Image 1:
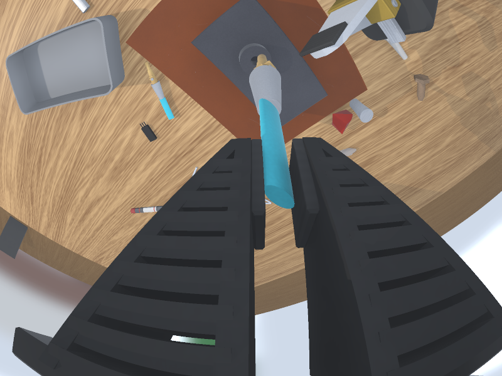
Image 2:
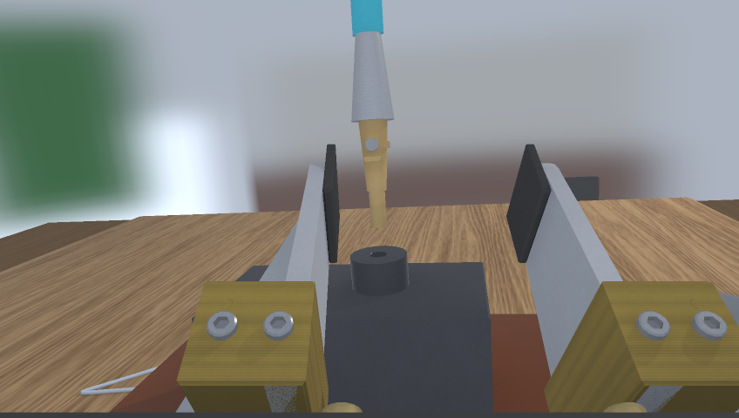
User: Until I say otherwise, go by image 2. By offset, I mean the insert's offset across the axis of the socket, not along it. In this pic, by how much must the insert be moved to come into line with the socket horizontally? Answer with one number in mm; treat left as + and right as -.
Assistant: +1 mm
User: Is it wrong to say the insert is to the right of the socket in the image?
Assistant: No
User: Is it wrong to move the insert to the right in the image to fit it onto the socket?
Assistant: Yes
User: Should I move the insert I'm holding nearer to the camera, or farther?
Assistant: I should move it farther.
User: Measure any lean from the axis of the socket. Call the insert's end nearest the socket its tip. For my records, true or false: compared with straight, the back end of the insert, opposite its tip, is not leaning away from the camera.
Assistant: False
